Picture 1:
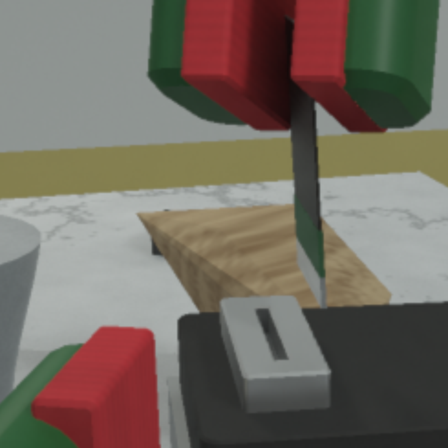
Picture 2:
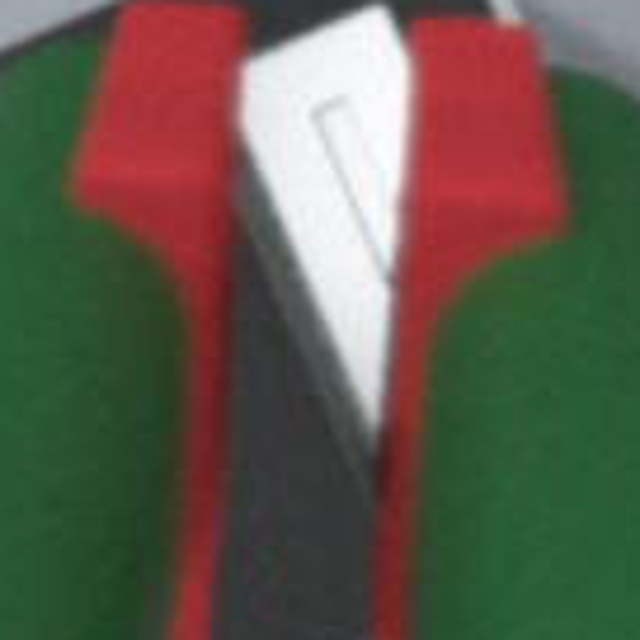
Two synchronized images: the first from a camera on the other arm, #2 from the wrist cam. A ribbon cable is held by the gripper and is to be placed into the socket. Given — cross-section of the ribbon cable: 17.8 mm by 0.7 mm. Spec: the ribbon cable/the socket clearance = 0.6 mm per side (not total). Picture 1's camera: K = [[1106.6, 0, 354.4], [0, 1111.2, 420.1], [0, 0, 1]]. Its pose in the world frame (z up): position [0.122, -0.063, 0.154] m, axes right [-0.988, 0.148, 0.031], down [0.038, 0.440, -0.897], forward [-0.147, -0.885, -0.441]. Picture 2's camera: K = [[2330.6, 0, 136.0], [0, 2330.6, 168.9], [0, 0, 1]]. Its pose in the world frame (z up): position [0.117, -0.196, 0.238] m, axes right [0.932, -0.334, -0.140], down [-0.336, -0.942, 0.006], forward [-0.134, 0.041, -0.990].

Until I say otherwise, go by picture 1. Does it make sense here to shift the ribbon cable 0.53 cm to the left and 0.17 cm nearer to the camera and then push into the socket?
No. Swing the ribbon cable's back end 3.9 deg to the right, pivoting on its tip. Then make that move, and slide it straight in.
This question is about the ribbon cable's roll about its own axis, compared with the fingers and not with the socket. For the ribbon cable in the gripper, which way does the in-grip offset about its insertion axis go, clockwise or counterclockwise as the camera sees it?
counterclockwise
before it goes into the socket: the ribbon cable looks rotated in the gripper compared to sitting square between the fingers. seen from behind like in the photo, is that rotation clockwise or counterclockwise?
counterclockwise
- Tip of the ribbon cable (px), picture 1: (311, 285)
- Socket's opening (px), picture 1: (271, 331)
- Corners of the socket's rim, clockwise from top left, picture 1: (255, 306), (268, 306), (289, 358), (275, 359)
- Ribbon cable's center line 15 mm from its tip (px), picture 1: (305, 172)
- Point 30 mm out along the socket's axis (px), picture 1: (271, 99)
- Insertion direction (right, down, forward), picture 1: [-0.03, 0.90, 0.44]
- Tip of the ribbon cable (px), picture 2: (305, 308)
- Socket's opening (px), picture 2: (392, 252)
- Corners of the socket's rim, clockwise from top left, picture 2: (314, 112), (343, 100), (470, 394), (441, 406)
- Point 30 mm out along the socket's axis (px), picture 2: (371, 279)
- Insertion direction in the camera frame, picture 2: [0.14, -0.01, 0.99]
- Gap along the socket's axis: 0.59 cm
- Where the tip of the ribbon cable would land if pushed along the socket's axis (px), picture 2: (312, 301)
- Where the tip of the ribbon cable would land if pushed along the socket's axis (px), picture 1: (310, 327)
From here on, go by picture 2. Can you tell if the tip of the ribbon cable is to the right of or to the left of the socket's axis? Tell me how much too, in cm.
0.47 cm left
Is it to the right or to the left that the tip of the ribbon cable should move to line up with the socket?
Right
